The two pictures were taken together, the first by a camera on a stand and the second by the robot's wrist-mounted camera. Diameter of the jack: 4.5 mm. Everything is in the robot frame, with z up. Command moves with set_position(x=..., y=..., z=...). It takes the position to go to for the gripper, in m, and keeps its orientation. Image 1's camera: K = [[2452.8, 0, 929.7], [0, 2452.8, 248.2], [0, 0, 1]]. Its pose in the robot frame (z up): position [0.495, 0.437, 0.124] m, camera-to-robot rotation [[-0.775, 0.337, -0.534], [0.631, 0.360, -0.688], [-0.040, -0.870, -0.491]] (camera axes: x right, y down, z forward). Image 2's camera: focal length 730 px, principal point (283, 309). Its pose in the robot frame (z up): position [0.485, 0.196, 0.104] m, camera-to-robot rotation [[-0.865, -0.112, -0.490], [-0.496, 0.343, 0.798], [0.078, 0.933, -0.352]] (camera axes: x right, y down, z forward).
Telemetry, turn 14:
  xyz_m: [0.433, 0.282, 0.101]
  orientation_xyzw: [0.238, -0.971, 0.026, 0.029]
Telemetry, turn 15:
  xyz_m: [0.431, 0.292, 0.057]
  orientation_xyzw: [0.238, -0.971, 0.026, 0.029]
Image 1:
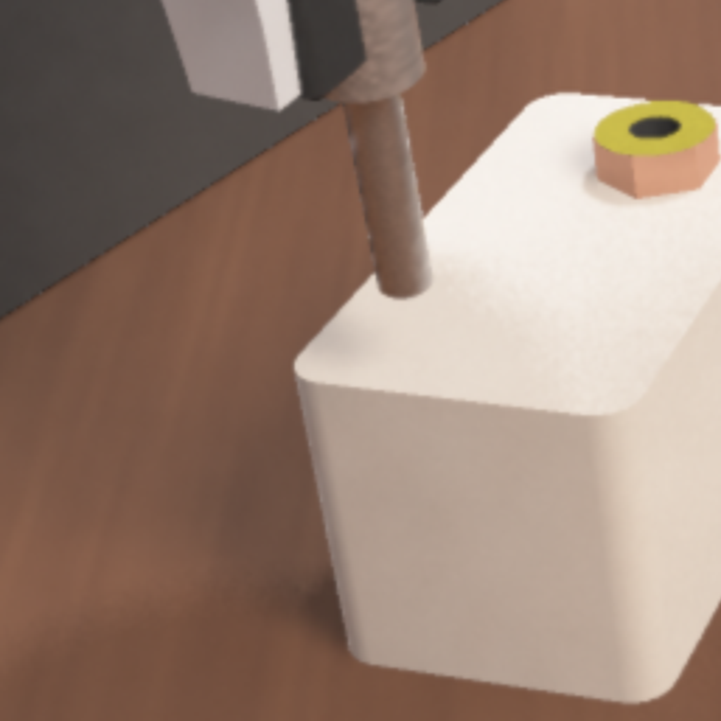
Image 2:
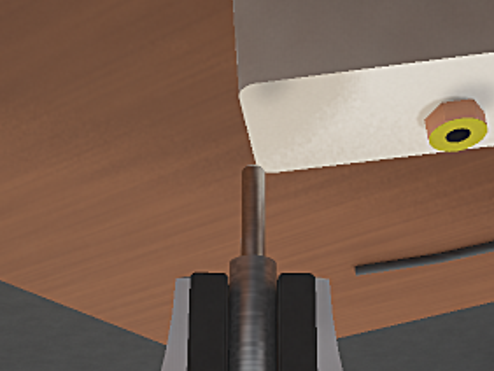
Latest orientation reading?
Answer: [0.238, -0.971, 0.026, 0.029]
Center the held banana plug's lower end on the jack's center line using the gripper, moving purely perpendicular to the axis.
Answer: set_position(x=0.398, y=0.274, z=0.057)
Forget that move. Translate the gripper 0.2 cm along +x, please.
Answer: set_position(x=0.433, y=0.292, z=0.057)
